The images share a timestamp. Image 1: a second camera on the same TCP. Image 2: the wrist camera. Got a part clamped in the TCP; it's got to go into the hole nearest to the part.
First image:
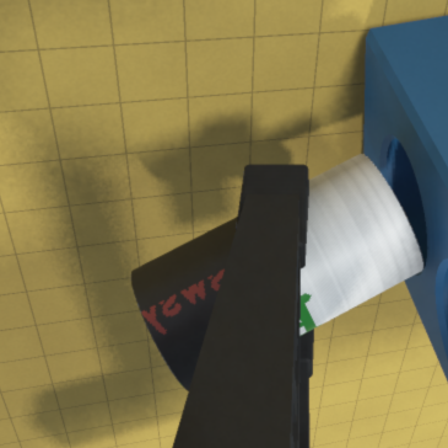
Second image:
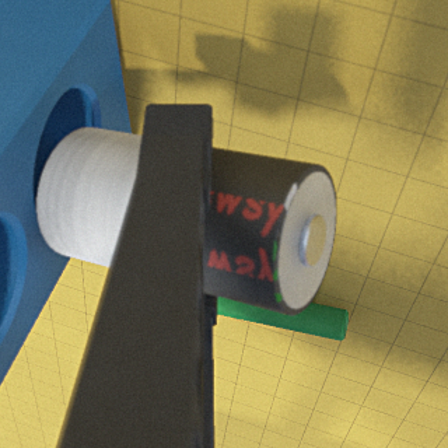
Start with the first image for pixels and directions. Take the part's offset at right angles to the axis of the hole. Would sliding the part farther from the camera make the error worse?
No

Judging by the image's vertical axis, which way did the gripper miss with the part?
Down

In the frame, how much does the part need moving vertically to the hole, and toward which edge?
0.9 mm, toward the top edge

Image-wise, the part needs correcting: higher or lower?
Higher

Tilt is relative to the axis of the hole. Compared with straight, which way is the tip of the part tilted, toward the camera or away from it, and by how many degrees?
Toward the camera, 4°

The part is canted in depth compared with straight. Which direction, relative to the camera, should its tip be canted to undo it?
Away from the camera

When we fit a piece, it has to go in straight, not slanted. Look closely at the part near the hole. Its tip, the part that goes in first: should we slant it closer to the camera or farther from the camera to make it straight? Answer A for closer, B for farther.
B

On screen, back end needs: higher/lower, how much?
Higher, 15°
